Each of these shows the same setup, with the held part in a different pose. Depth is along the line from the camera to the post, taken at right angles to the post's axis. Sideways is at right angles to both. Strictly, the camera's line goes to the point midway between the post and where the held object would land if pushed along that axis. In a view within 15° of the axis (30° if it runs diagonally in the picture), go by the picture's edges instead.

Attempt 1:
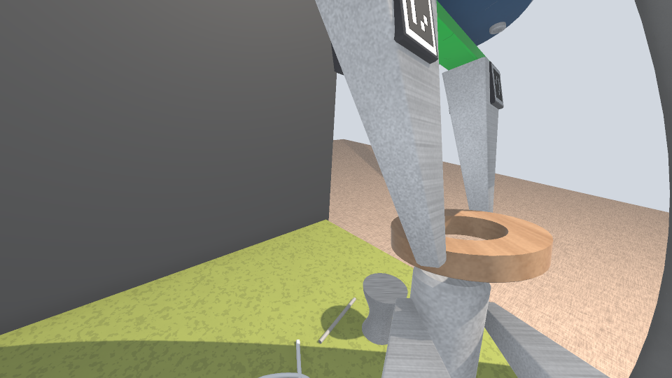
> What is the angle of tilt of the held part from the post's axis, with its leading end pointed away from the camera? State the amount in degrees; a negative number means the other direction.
4
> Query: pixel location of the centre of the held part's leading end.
(461, 247)

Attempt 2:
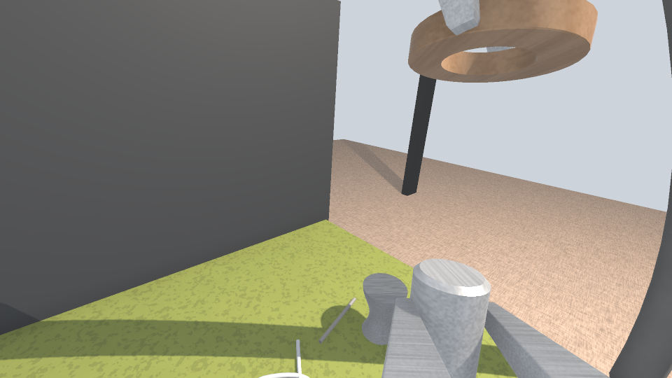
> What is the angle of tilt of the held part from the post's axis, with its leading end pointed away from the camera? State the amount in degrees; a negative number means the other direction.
-1
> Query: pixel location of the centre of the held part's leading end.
(485, 62)
